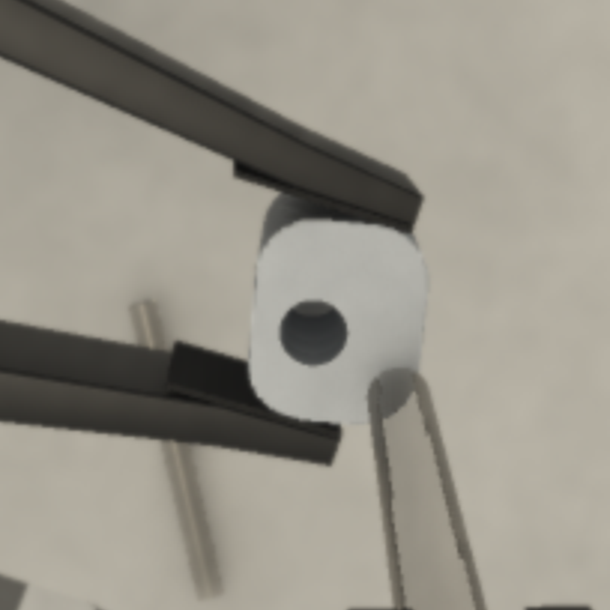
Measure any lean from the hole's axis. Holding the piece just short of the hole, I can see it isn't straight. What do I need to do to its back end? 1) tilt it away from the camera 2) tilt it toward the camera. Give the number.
2
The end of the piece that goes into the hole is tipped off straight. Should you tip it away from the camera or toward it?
away
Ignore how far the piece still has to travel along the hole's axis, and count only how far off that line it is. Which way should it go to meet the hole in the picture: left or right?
Left
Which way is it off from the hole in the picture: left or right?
Right
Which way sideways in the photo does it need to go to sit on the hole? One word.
left
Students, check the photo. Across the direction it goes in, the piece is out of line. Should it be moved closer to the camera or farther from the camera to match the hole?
Closer
